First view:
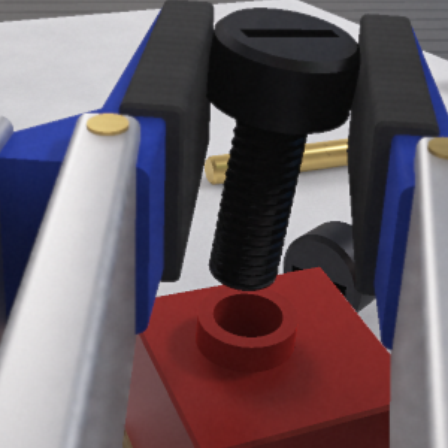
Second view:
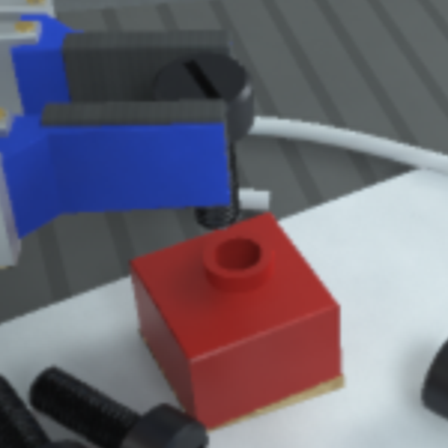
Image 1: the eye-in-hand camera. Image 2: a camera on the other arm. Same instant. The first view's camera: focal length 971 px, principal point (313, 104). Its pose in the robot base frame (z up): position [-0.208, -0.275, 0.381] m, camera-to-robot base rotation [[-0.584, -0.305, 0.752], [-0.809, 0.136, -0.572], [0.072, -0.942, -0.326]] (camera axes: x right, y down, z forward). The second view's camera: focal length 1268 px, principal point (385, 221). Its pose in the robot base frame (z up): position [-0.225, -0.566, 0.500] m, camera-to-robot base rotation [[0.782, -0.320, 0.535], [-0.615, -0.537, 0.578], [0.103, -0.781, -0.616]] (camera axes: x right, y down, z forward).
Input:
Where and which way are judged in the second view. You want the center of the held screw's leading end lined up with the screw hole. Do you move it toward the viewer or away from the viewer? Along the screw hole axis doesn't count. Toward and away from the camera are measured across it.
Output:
toward
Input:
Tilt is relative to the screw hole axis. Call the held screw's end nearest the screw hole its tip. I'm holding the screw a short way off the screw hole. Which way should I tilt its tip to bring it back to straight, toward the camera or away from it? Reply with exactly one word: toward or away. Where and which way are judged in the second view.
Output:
toward
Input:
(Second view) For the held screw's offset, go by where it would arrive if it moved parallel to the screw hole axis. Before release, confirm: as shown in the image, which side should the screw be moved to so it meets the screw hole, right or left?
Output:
Right
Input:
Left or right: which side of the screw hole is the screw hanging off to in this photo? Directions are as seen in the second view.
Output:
left
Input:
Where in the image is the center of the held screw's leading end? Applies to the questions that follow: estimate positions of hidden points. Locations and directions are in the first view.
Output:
(242, 271)
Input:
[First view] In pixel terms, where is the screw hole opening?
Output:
(248, 314)
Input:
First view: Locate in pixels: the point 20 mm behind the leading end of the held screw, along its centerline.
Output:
(263, 168)
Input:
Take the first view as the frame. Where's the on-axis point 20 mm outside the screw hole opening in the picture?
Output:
(259, 218)
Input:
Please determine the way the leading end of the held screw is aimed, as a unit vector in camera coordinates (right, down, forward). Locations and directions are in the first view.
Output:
[-0.20, 0.89, 0.41]
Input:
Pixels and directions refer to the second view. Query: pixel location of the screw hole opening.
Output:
(237, 254)
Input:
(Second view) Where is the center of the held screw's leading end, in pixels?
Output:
(217, 214)
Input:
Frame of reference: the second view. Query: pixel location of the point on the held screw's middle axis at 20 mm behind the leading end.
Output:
(211, 156)
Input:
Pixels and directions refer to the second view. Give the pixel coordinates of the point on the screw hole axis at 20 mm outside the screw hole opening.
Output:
(232, 194)
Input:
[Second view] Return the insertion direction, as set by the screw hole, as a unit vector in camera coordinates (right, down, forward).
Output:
[-0.01, 0.75, 0.66]
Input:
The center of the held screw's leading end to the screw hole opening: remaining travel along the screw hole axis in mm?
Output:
11.9 mm
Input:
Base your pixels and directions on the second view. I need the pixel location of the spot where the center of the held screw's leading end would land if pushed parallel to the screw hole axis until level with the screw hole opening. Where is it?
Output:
(221, 249)
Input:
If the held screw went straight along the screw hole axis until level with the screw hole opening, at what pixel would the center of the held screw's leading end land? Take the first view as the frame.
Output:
(236, 328)
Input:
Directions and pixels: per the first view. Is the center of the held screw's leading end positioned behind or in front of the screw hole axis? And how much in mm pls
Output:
4.2 mm in front
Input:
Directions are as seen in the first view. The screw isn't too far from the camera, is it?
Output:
No, it isn't.
